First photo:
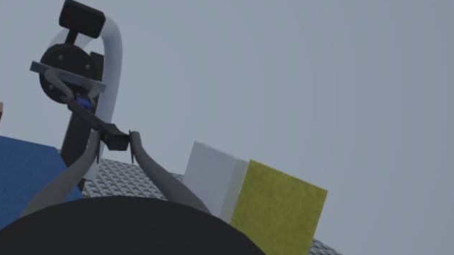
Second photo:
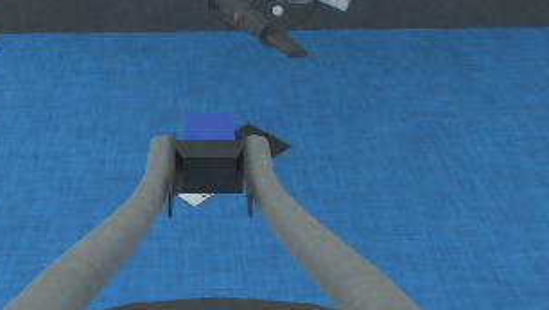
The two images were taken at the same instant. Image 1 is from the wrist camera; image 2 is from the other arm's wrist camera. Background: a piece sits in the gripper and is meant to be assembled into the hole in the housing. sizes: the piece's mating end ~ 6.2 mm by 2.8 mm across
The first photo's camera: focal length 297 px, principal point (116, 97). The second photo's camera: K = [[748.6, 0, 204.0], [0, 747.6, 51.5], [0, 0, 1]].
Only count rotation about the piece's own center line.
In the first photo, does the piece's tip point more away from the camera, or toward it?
away
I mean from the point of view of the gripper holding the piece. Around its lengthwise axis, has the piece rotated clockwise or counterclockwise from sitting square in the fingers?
clockwise
